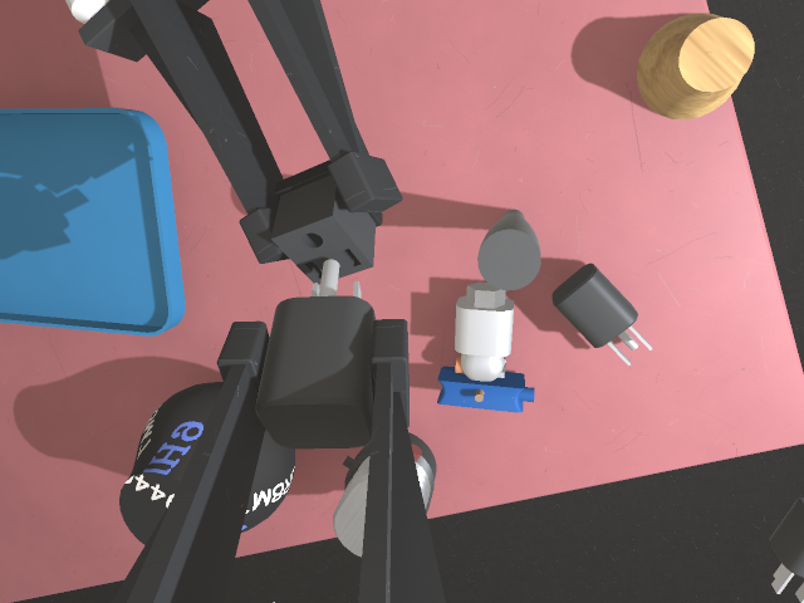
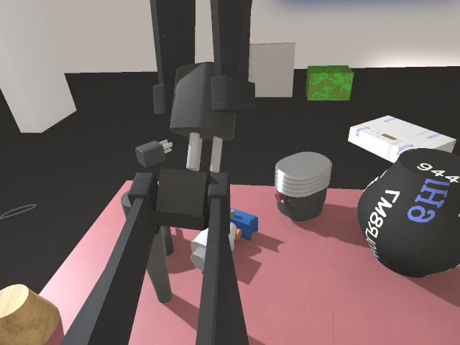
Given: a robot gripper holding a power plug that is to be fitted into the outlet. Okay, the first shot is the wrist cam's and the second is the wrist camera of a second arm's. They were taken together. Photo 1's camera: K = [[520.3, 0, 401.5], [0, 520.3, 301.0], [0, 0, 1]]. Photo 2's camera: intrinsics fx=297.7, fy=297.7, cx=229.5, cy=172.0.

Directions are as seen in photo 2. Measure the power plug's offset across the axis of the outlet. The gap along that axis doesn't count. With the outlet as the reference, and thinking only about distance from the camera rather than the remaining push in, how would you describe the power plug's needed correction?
Closer to the camera

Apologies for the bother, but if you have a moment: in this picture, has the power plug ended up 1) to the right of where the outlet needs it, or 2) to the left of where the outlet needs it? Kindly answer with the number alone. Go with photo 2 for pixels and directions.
1
